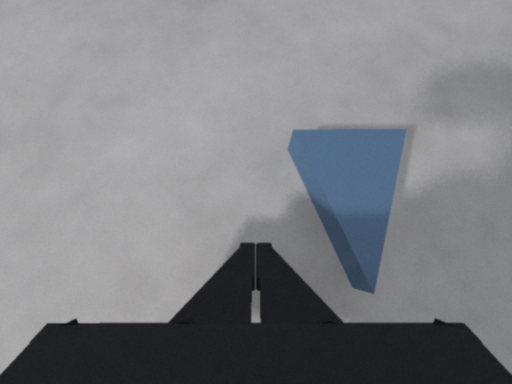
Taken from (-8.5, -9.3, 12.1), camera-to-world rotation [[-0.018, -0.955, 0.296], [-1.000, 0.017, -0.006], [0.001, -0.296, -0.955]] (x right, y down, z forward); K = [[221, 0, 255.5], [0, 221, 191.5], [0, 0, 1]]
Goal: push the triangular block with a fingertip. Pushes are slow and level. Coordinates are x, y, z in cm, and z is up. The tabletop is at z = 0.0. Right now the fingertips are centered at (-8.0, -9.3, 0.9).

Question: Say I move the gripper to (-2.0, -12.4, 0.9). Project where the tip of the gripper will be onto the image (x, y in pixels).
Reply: (307, 139)

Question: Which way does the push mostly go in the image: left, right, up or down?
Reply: up

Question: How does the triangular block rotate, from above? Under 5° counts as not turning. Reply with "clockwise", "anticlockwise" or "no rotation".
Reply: clockwise

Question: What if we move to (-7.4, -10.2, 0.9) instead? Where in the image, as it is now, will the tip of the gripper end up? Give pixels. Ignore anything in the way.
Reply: (273, 236)

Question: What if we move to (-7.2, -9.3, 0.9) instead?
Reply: (255, 233)
